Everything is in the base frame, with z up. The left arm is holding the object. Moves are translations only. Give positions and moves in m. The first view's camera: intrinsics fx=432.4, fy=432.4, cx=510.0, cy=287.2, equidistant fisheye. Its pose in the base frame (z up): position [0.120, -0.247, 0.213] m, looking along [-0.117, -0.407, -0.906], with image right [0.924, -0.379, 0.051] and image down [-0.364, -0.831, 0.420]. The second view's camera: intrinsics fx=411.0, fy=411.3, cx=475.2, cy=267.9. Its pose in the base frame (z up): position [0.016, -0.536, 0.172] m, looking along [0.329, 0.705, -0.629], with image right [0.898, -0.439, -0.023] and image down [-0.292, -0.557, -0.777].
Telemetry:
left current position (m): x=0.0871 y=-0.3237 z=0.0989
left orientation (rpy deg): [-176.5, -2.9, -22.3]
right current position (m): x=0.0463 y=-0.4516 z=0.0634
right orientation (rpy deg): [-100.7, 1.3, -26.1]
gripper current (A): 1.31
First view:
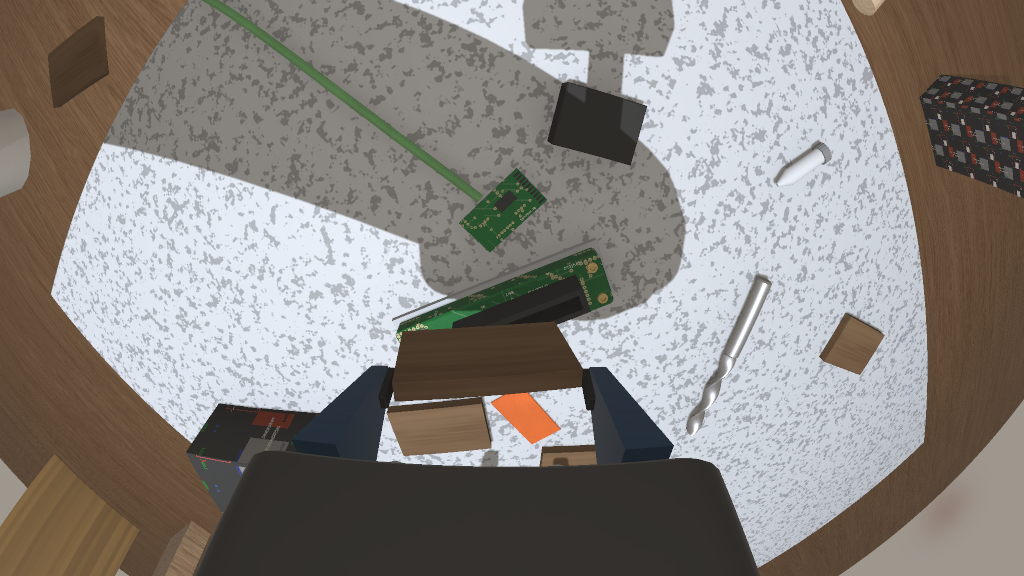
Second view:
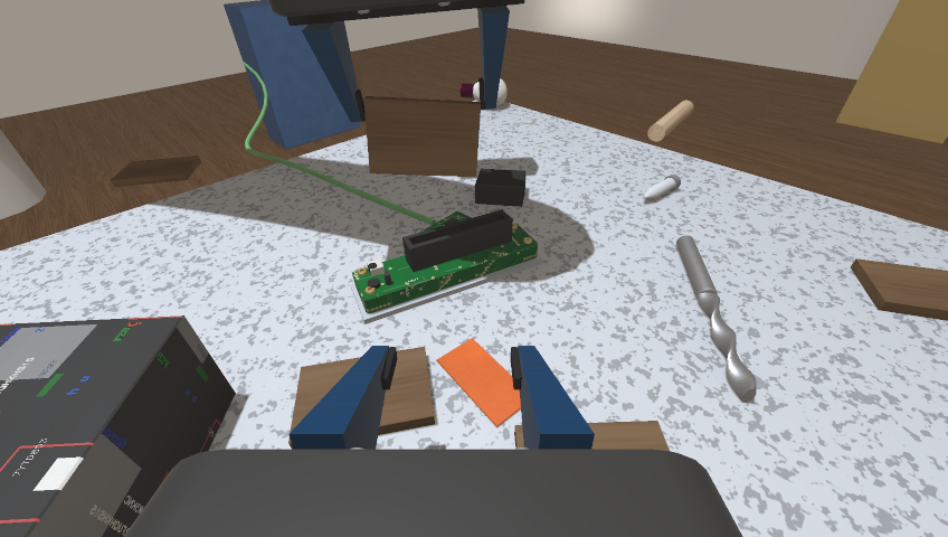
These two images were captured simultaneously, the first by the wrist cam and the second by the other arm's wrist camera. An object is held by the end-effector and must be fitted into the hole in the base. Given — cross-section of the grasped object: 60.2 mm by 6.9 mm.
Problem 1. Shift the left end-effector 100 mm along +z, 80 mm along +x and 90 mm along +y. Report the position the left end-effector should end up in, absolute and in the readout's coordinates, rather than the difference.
x=0.1671 y=-0.2337 z=0.1989
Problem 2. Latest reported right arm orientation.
[-100.7, 1.3, -26.1]
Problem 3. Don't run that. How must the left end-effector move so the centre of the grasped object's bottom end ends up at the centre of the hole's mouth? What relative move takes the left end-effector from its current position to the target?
x=0.0117 y=-0.0197 z=-0.0294
